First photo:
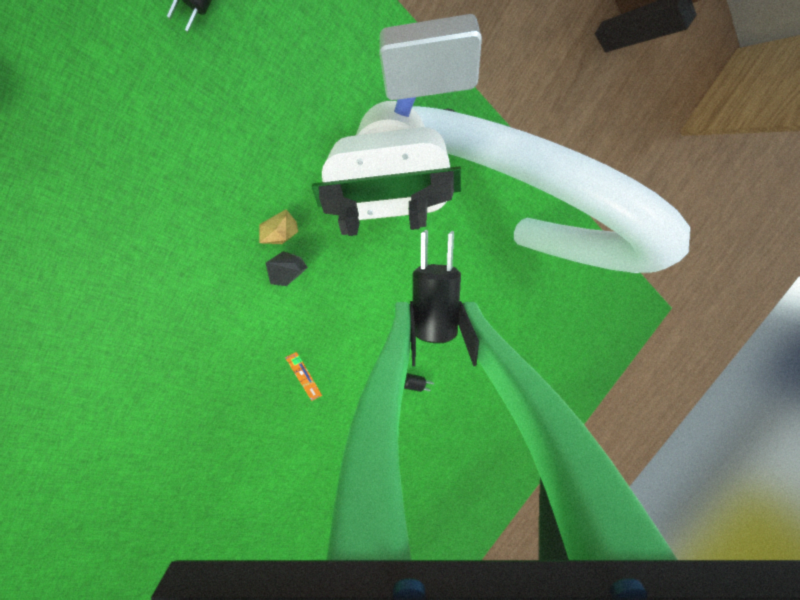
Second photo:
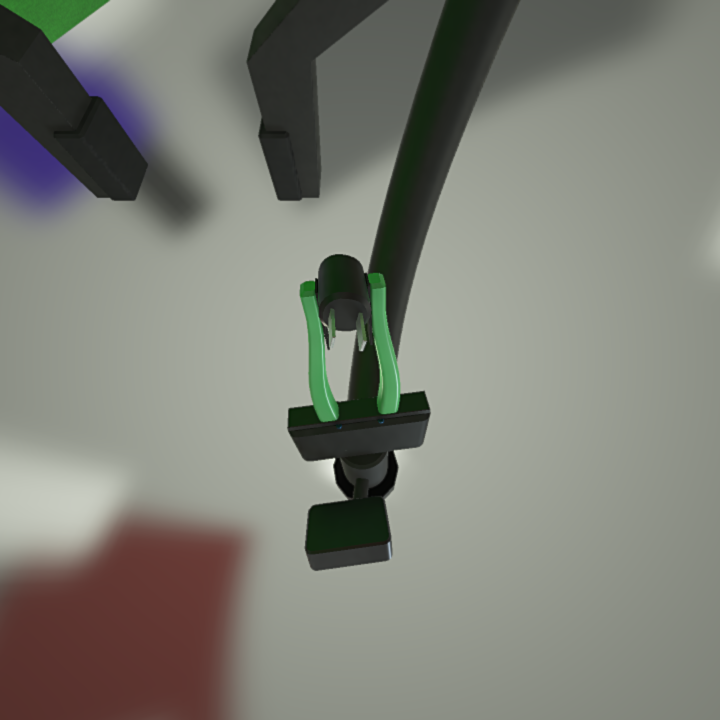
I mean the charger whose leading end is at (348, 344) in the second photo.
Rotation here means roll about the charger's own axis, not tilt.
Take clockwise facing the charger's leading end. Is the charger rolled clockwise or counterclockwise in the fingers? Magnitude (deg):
18° clockwise
